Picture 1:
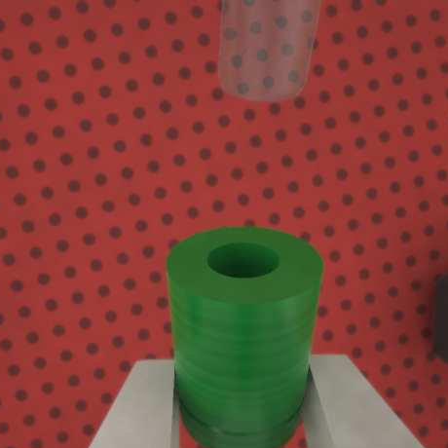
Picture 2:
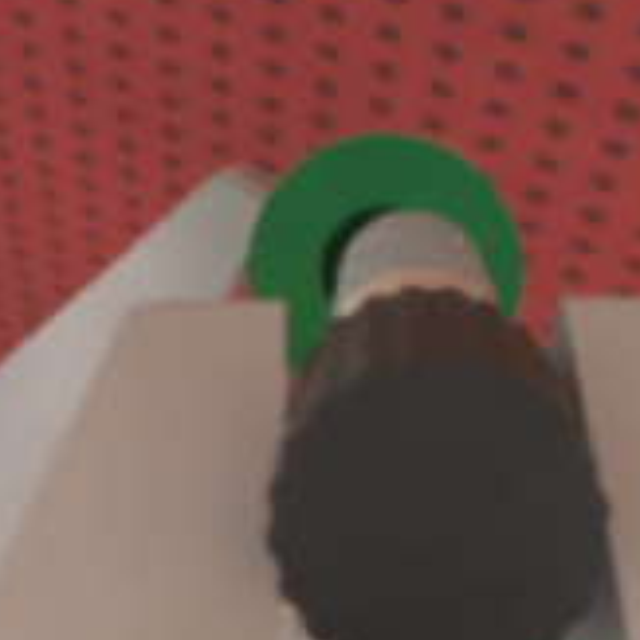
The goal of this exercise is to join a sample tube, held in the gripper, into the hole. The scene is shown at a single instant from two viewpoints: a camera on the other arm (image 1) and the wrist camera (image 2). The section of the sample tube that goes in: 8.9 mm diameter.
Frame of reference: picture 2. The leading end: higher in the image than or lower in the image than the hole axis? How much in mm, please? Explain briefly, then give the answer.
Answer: Leading end at [411, 280], hole at [384, 269]
Gap along the axis ≈ 20.5 mm
Pushed straight in, it lands at [397, 283]
Its miss has a component of 14.5 px toward the bottom of the picture
Scale that way ≈ 13.5 px/mm
Offset = 14.5 / 13.5 = 1.1 mm
Answer: 1.1 mm lower
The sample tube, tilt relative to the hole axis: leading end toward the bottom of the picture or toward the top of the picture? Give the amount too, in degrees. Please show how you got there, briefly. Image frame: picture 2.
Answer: Leading end at [411, 280]
30 mm back along its center line: [423, 392]
If it were straight, that would be at [447, 271]
The difference has a component of 121.0 px toward the bottom of the picture
At about 23.12 px/mm, that's 121.0 / 23.12 = 5.2 mm
Its tail end leans asin(5.2 / 30) = 10° that way, so its leading end points toward the top of the picture
Answer: 10° up
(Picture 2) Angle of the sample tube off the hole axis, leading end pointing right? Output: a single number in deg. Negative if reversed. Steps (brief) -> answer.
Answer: Leading end at [411, 280]
30 mm back along its center line: [423, 392]
If it were straight, that would be at [447, 271]
The difference has a component of 25.1 px left
At about 23.0 px/mm, that's 25.1 / 23.0 = 1.1 mm
Its tail end leans asin(1.1 / 30) = 2° that way, so its leading end points right
Answer: 2
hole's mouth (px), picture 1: [243, 259]
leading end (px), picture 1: [260, 88]
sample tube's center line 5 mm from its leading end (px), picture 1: [267, 32]
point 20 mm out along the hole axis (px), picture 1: [247, 93]
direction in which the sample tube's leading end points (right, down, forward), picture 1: [-0.02, 0.73, 0.68]
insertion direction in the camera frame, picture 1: [0.04, 0.84, 0.55]
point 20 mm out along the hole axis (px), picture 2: [396, 263]
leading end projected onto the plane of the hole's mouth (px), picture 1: [253, 260]
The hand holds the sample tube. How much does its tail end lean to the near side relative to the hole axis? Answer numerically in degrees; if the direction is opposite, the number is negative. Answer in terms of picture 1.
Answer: 9
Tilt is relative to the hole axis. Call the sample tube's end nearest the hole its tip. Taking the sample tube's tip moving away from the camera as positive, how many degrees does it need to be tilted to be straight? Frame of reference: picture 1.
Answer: -9°
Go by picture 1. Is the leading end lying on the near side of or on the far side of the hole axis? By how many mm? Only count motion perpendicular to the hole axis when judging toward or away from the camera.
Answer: 0.3 mm to the near side
